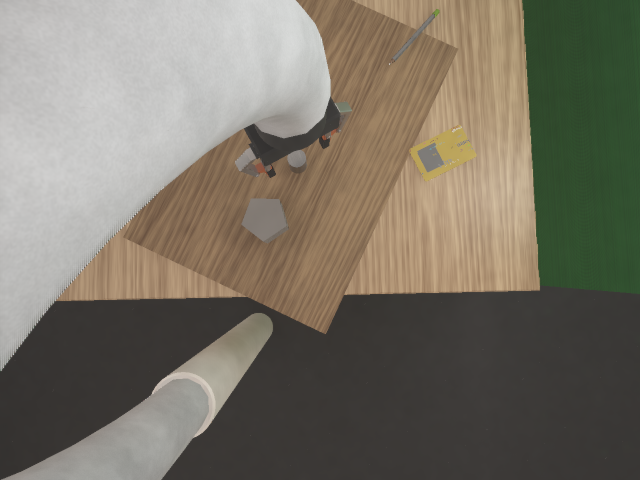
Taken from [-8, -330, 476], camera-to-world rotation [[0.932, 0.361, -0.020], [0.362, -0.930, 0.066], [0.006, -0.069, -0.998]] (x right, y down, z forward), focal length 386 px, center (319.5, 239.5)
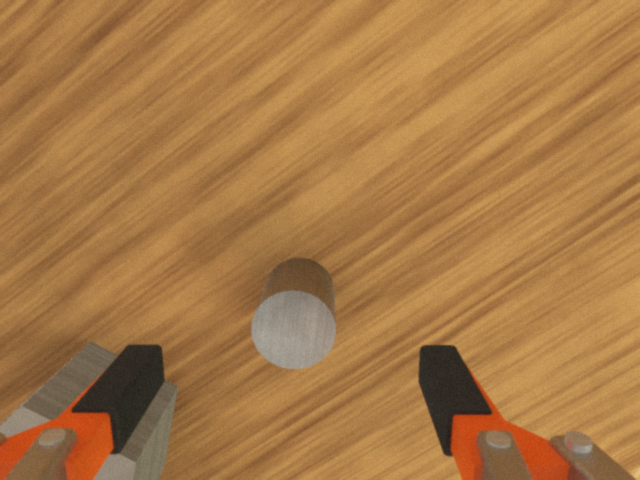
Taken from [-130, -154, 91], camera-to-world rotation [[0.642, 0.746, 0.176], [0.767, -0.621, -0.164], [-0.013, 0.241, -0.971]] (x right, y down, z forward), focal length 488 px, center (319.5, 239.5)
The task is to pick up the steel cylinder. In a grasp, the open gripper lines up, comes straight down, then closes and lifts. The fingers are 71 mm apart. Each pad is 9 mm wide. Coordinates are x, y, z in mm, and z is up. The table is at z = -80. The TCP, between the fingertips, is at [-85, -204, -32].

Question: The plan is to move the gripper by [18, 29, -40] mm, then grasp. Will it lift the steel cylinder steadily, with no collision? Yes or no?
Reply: No

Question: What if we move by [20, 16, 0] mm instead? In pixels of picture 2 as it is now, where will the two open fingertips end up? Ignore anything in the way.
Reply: [252, 380] and [506, 381]
